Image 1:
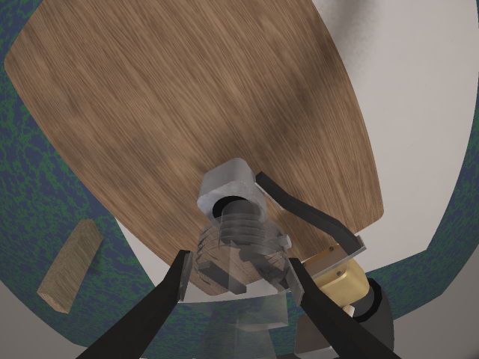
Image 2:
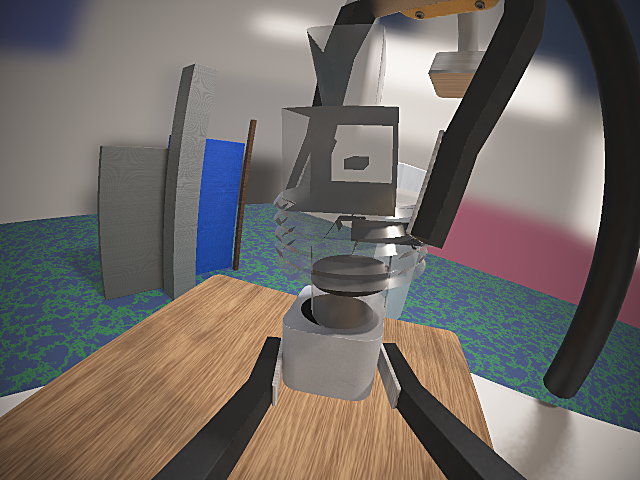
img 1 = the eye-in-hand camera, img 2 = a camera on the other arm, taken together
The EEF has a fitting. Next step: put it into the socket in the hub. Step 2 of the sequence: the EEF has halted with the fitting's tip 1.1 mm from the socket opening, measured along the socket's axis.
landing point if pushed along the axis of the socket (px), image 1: (242, 213)
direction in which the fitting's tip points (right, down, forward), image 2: [0.00, 0.95, 0.31]
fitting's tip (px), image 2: (348, 313)
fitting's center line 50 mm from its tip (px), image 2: (353, 169)
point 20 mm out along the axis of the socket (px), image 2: (342, 259)
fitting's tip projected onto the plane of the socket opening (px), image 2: (348, 316)
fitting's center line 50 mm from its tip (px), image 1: (241, 287)
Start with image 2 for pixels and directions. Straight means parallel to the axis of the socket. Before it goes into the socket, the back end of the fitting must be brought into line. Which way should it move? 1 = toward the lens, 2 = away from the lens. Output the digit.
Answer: 2
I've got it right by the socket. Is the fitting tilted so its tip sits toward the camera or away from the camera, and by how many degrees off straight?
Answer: Tip away from the camera, 3°
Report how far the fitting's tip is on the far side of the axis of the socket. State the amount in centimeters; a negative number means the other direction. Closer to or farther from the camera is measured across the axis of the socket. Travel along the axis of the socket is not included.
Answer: -0.38
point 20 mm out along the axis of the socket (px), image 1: (232, 235)
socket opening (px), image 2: (337, 309)
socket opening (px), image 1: (233, 212)
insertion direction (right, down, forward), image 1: [0.01, -0.56, 0.83]
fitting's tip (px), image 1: (242, 214)
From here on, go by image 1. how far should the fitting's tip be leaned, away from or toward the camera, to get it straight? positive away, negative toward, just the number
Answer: +5°
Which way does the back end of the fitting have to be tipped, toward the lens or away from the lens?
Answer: Toward the lens
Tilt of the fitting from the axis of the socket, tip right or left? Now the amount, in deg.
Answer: right, 1°
